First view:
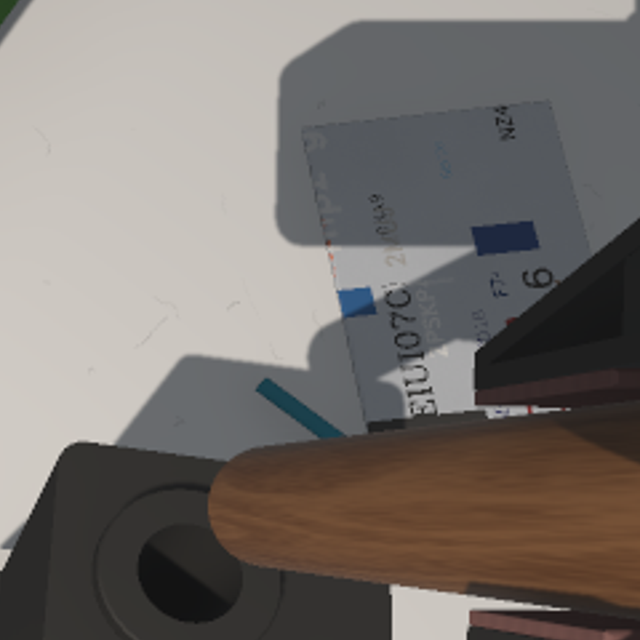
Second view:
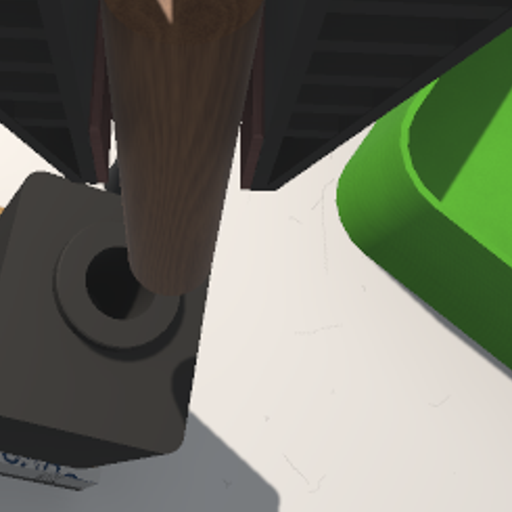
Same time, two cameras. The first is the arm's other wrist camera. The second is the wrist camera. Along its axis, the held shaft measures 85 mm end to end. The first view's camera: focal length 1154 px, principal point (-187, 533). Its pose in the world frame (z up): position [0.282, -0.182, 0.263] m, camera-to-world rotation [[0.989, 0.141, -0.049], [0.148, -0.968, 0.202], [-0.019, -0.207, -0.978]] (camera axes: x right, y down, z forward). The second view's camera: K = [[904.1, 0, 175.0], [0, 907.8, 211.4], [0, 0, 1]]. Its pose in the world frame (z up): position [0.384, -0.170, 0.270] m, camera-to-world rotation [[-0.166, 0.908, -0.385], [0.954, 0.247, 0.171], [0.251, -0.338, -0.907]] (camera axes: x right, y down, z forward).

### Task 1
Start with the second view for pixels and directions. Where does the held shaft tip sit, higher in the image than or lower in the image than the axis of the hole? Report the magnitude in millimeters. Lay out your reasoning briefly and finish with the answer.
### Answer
Tip at (170, 254), hole at (121, 282)
Gap along the axis ≈ 26.6 mm
Pushed straight in, it lands at (120, 289)
Its miss has a component of 6.5 px down in the image
Scale that way ≈ 4.86 px/mm
Offset = 6.5 / 4.86 = 1.3 mm
Final answer: 1.3 mm lower
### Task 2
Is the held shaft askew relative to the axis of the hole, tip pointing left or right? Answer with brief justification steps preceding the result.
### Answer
Tip at (170, 254)
50 mm back along its center line: (175, 137)
If it were straight, that would be at (320, 152)
The difference has a component of 133.4 px left
At about 7.27 px/mm, that's 133.4 / 7.27 = 18.3 mm
Its rear end leans asin(18.3 / 50) = 21° that way, so its tip points right
Final answer: right
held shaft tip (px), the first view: (268, 506)
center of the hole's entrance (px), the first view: (190, 572)
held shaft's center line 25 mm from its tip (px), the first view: (367, 507)
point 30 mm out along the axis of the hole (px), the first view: (267, 495)
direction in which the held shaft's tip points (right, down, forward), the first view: [-0.01, -0.03, 1.00]
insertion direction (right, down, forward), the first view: [0.00, 0.34, 0.94]
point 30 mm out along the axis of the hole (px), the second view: (178, 242)
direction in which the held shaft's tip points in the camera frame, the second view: [-0.02, 0.33, 0.94]
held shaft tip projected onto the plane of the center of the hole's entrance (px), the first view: (199, 573)
